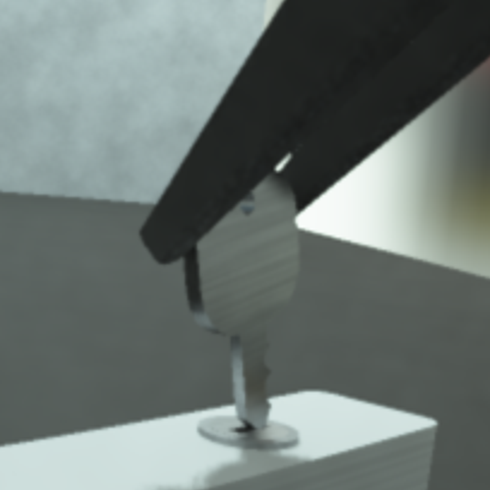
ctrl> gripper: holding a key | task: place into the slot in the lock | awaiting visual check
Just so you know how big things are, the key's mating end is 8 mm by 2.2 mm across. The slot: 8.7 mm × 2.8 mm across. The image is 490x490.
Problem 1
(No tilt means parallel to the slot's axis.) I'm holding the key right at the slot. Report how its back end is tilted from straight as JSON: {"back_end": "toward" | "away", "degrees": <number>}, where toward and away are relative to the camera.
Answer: {"back_end": "toward", "degrees": 9.0}

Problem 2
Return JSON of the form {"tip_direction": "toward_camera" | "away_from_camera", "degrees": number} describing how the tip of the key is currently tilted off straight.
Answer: {"tip_direction": "away_from_camera", "degrees": 9.0}

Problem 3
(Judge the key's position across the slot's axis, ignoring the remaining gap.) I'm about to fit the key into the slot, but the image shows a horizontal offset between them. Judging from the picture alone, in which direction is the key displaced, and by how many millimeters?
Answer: Right, 1 mm.

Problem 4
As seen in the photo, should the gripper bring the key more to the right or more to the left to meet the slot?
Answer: It should bring it more to the left.

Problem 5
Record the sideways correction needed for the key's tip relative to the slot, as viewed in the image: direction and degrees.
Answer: Left, 10.0°

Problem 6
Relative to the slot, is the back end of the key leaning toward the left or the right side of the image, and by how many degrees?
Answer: Toward the left side, 10.0 degrees

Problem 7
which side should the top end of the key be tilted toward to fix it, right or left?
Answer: right
